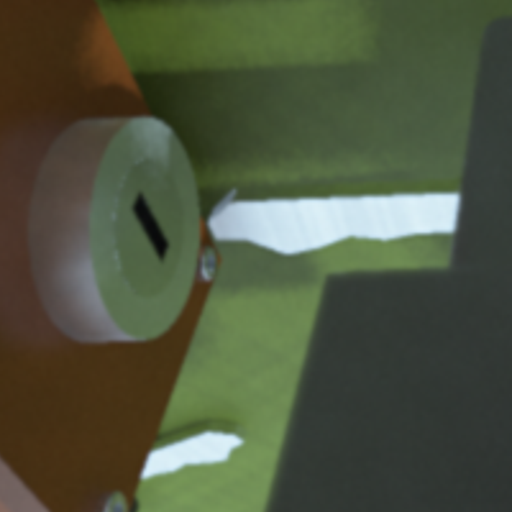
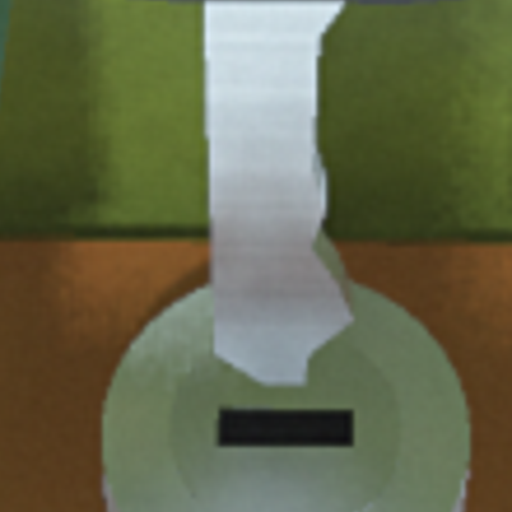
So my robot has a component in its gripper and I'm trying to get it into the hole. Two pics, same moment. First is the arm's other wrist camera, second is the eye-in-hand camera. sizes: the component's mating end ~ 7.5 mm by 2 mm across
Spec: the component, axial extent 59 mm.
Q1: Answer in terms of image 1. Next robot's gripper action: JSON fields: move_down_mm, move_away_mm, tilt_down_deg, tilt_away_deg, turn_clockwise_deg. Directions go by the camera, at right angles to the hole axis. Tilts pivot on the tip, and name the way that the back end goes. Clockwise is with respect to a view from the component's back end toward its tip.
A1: {"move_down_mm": 0.1, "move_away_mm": 0.1, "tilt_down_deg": 0, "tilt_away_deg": 0, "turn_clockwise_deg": 0}
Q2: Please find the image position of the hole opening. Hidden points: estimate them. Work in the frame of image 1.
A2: [150, 227]
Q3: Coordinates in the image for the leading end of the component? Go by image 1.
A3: [215, 223]
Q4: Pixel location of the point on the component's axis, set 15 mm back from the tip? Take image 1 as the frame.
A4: [368, 217]
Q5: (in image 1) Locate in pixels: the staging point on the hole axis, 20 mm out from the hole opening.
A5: [353, 219]
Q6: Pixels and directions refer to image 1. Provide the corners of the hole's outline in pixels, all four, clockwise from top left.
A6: [139, 189], [169, 244], [161, 263], [130, 208]
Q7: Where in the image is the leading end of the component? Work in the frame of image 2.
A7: [283, 367]
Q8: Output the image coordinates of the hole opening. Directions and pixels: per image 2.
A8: [285, 427]
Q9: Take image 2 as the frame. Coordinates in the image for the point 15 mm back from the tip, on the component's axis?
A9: [285, 208]
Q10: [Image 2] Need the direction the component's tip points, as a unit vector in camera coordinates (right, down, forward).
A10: [-0.01, 0.74, 0.67]
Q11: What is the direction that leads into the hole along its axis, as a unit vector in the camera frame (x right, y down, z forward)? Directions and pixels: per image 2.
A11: [-0.01, 0.74, 0.67]
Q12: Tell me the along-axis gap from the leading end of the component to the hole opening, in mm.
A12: 6.5
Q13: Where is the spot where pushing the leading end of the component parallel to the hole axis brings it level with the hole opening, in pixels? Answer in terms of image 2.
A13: [282, 428]
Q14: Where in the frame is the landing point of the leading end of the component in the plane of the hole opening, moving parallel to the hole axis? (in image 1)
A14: [150, 226]
